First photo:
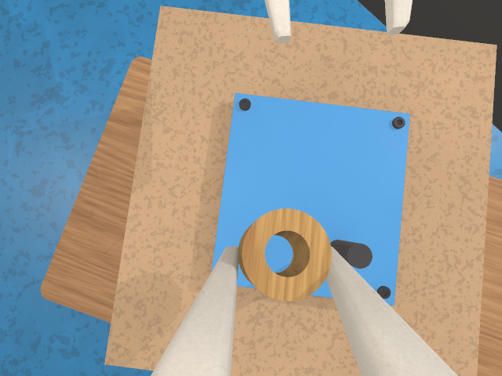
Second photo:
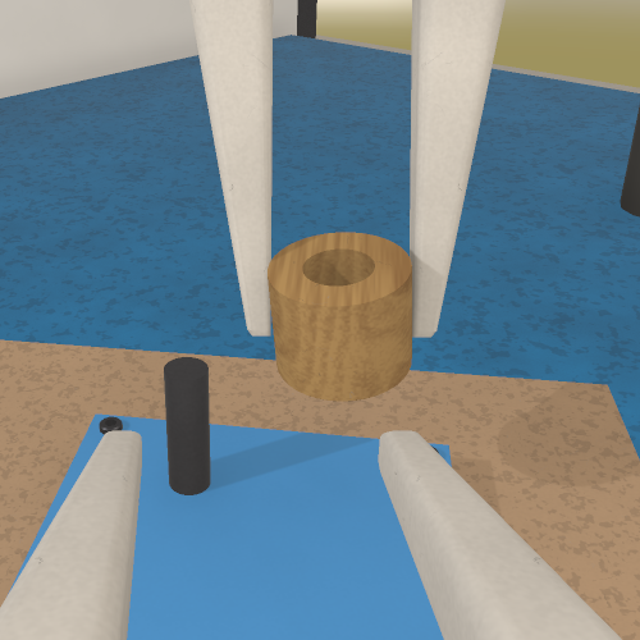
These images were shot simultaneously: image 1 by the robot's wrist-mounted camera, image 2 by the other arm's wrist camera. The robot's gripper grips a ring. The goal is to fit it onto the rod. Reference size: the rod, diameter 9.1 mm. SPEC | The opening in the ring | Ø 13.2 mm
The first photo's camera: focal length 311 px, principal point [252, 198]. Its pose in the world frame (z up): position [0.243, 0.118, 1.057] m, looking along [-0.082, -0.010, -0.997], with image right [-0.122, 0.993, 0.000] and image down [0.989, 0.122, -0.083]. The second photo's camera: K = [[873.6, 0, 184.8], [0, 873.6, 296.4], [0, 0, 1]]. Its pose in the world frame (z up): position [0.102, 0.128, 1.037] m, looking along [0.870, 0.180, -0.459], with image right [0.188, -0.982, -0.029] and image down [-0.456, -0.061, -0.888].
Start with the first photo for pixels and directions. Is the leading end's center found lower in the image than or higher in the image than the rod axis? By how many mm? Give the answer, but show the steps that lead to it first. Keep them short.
Leading end at [274, 253], rod at [359, 255]
Gap along the axis ≈ 3.2 mm
Pushed straight on, it lands at [274, 252]
Its miss has a component of 3.0 px toward the top of the picture
Scale that way ≈ 2.77 px/mm
Offset = 3.0 / 2.77 = 1.1 mm
=> 1.1 mm higher
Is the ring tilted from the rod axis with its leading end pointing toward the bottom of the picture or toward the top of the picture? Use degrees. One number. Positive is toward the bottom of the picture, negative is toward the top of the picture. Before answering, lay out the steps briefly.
Leading end at [274, 253]
20 mm back along its center line: [286, 253]
If it were straight, that would be at [279, 260]
The difference has a component of 6.5 px toward the top of the picture
At about 3.47 px/mm, that's 6.5 / 3.47 = 1.9 mm
Its back end leans asin(1.9 / 20) = 5° that way, so its leading end points toward the bottom of the picture
=> +5
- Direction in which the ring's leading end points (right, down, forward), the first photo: [-0.10, 0.18, 0.98]
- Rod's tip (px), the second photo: [186, 368]
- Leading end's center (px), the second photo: [343, 359]
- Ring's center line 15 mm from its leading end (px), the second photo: [339, 296]
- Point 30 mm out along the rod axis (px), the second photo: [181, 232]
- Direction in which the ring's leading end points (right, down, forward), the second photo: [0.14, 0.84, 0.53]
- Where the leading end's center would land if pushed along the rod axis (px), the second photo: [342, 373]
